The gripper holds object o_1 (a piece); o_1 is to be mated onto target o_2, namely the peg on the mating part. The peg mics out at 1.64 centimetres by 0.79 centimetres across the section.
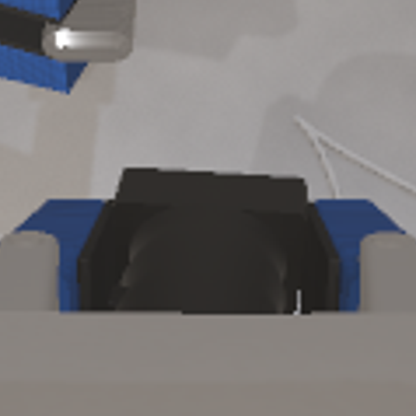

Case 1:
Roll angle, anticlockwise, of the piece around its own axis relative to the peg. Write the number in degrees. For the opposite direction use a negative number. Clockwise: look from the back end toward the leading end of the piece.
3
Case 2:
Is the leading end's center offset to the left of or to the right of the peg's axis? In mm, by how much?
Right, 22.6 mm
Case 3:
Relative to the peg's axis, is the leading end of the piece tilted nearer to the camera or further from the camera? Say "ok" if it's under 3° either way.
Further
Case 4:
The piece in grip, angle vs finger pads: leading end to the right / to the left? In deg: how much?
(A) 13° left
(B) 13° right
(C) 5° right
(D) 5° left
C
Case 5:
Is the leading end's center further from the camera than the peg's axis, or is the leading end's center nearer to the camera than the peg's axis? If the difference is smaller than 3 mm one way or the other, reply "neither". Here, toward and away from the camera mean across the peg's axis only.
neither
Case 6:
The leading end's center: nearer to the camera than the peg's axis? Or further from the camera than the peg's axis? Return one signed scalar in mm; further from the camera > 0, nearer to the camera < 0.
0.9
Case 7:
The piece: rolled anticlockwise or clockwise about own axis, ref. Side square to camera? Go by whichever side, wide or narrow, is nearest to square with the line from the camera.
Anticlockwise
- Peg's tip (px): (86, 54)
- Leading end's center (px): (212, 222)
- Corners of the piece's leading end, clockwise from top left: (121, 165), (307, 176), (297, 276), (126, 264)
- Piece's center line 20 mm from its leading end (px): (200, 310)
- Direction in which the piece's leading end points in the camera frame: [0.11, -0.56, 0.82]
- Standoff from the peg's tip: 33.6 mm
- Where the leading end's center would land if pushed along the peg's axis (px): (212, 65)
